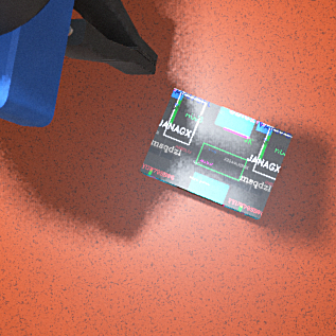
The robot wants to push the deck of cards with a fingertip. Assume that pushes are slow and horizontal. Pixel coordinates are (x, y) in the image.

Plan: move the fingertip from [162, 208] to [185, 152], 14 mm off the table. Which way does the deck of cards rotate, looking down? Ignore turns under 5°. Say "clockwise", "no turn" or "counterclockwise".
clockwise
